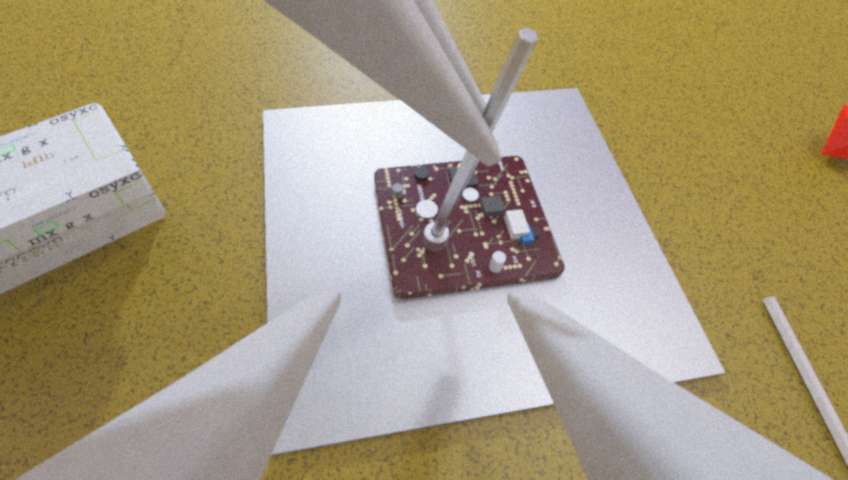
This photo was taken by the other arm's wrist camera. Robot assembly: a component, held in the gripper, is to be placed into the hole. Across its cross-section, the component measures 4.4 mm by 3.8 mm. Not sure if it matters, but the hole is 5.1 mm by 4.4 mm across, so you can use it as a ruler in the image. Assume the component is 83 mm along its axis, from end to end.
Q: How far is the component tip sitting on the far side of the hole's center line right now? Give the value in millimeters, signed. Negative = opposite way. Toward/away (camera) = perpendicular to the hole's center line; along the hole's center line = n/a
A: 0.0
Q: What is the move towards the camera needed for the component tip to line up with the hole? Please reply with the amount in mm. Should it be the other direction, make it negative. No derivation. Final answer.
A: 0.0
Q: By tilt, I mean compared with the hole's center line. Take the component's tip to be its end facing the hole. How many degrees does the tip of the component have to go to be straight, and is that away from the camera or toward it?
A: 4°, toward the camera
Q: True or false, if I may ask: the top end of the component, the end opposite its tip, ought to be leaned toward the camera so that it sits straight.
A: False
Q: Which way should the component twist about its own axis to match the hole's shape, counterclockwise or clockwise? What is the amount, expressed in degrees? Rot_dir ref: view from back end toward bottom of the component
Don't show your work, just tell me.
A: counterclockwise, 2°
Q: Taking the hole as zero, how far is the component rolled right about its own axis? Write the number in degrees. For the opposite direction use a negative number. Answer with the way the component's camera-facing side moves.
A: -2
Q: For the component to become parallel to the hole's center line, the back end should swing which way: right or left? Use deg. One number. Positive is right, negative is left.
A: -8
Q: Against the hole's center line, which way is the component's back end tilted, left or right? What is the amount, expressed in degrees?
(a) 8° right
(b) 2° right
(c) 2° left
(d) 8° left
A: a
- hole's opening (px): [436, 231]
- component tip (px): [437, 230]
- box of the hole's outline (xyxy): [430, 225, 443, 237]
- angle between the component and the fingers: 42°
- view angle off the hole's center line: 35°
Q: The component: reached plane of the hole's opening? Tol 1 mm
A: yes
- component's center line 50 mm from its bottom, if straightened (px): [455, 124]
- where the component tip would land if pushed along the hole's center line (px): [437, 231]
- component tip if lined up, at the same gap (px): [437, 230]
